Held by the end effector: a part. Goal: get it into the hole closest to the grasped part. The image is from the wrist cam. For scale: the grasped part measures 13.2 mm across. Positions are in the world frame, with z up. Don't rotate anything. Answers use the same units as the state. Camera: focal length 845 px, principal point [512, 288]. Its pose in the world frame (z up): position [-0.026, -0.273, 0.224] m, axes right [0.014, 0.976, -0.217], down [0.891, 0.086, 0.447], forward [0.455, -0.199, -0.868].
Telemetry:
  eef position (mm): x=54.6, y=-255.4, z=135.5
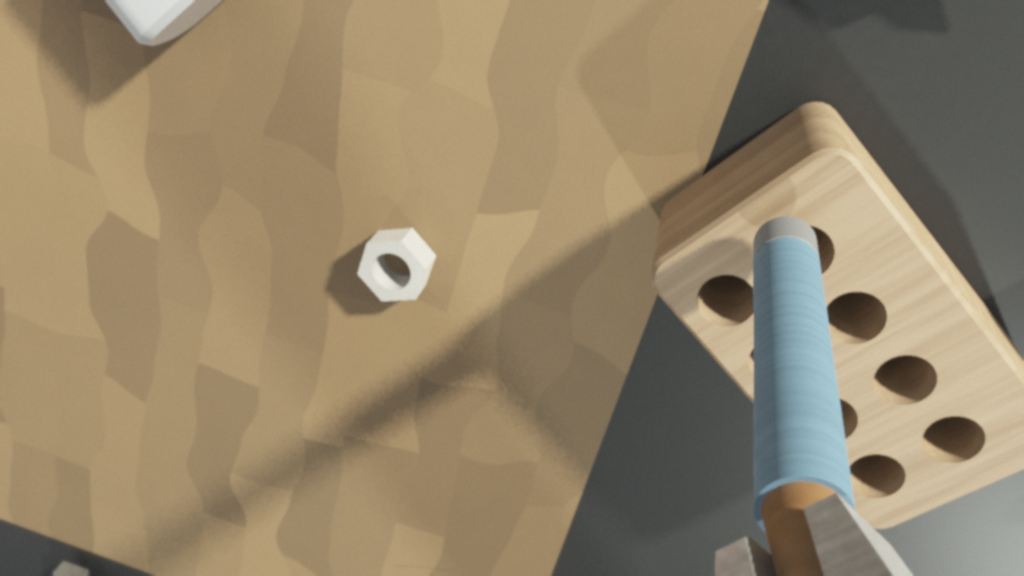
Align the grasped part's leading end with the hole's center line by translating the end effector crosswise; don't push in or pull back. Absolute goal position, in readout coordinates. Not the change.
x=59.9, y=-250.5, z=135.5
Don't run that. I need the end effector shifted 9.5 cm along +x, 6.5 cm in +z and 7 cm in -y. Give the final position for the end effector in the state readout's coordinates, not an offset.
x=149.6, y=-325.4, z=200.5
